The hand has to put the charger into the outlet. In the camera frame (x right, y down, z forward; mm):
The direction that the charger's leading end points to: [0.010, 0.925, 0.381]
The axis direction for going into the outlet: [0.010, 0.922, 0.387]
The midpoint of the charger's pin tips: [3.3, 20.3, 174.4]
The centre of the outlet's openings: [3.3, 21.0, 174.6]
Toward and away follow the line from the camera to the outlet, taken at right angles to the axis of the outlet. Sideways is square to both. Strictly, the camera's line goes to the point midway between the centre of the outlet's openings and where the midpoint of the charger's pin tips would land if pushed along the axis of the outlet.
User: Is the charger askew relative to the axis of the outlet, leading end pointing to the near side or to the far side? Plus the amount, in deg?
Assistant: 0 deg
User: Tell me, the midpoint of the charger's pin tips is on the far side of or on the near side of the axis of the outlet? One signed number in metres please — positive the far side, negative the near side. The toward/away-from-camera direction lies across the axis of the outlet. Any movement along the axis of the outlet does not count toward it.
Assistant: +0.0001
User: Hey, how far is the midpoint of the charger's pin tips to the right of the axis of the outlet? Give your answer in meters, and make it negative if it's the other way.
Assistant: 0.0000
